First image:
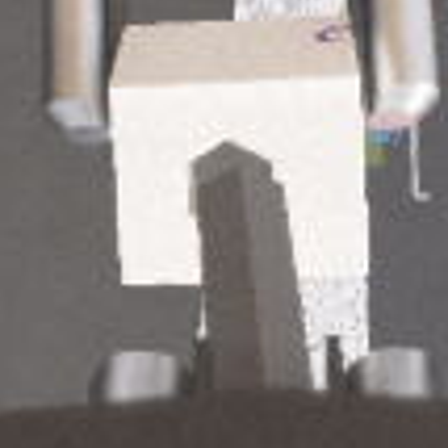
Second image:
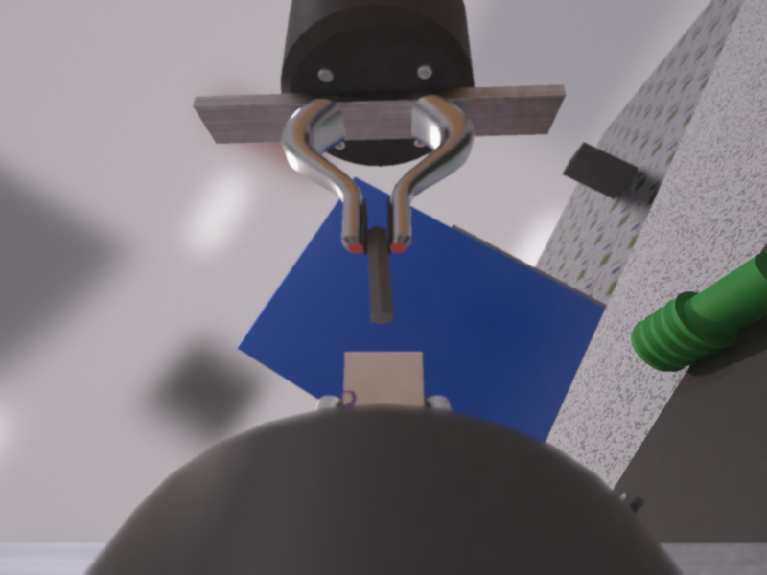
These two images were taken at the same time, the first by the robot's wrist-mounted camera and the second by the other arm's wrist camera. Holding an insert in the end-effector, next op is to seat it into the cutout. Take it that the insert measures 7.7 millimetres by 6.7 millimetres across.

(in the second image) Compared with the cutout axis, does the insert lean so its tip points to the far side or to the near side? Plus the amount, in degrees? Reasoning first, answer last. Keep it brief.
Tip at (382, 318)
30 mm back along its center line: (377, 240)
If it were straight, that would be at (382, 228)
The difference has a component of 9.5 px to the far side
At about 1.43 px/mm, that's 9.5 / 1.43 = 6.6 mm
Its tail end leans asin(6.6 / 30) = 13° that way, so its tip points to the near side
Answer: 13° to the near side
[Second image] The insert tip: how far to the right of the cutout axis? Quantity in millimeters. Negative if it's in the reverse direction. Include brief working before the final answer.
Tip at (382, 318), cutout at (386, 358)
Gap along the axis ≈ 11.2 mm
Pushed straight in, it lands at (382, 356)
Its miss has a component of 4.3 px left
Scale that way ≈ 3.45 px/mm
Offset = 4.3 / 3.45 = 1.2 mm
Answer: -1.2
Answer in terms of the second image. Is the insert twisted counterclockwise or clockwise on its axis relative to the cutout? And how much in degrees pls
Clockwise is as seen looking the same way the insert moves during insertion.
2° clockwise
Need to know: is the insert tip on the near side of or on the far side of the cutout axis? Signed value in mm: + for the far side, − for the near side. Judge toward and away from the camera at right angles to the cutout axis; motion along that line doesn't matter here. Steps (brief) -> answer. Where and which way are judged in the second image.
The second image: tip at (382, 318), cutout at (386, 358)
The first image: tip at (240, 204), cutout at (228, 187)
Let g be the gap along the axis, d the offset away from the second image's camera, and s the offset to the right in the second image
s ≈ -1.3 mm
In the second image it looks 11.6 mm out along the axis: 0.98 g - 0.18 d = 11.6
In the first image it looks 1.2 mm out along the axis: 0.36 g + 0.93 d + 0.09 s = 1.2
Solving: g = 11.3 mm, d = -3.0 mm
Answer: -3.0
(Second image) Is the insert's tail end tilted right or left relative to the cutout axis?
left
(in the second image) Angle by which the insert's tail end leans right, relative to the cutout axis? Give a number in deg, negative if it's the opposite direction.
-4
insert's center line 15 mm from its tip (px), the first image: (253, 328)
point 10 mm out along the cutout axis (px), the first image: (226, 234)
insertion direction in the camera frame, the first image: [0.00, -0.17, 0.99]
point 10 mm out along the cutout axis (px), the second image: (386, 325)
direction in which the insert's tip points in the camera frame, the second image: [0.06, 0.84, -0.55]
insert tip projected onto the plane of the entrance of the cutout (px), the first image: (241, 153)
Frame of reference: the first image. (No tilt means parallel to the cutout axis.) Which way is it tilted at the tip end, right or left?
left
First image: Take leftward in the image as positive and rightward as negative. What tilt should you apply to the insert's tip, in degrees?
-5°
